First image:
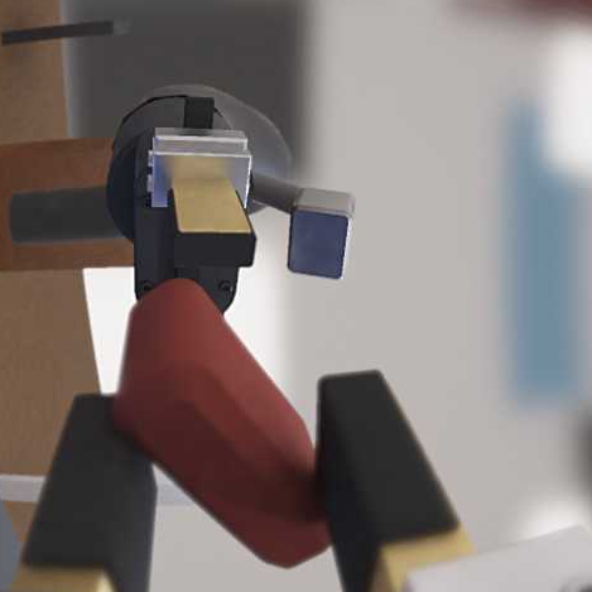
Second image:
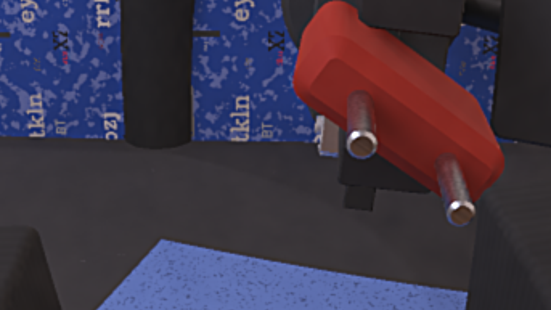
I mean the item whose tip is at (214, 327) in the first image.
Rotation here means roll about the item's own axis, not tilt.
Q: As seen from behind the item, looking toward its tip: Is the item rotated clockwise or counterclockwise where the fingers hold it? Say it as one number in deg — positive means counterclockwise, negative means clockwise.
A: 30
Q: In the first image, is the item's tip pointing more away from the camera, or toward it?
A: Away
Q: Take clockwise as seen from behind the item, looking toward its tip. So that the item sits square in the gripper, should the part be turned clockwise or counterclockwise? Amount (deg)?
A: 30° clockwise
